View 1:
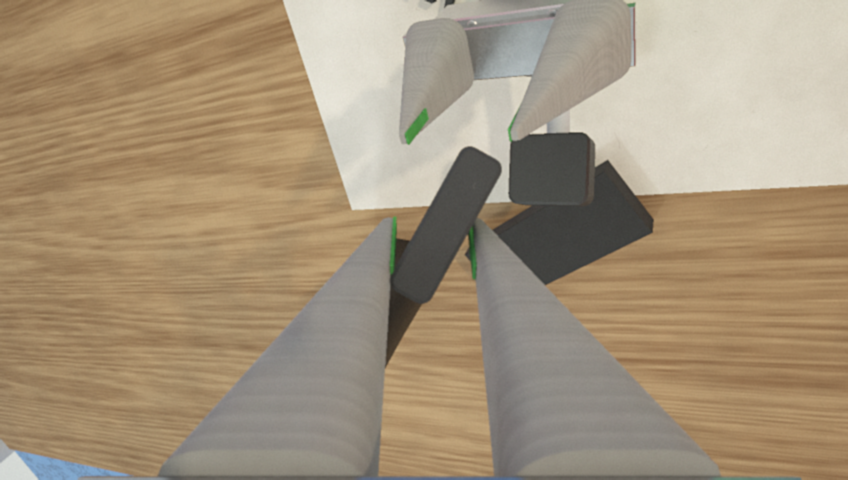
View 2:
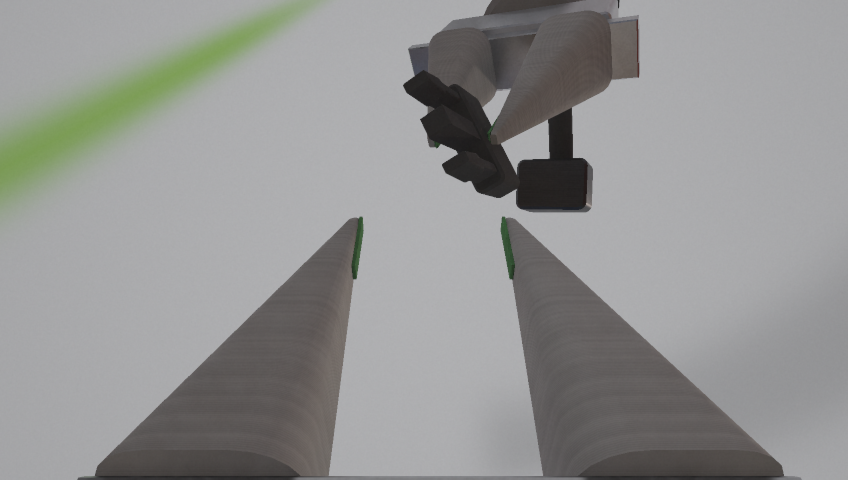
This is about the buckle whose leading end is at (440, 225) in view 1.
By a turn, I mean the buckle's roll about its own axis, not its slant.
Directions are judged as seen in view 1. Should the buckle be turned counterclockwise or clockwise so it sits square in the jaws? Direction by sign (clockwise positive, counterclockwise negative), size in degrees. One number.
-29
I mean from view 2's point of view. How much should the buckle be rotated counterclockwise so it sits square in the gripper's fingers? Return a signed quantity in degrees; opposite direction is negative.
-29
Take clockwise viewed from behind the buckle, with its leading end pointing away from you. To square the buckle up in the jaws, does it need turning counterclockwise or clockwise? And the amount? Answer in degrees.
Counterclockwise, 29°
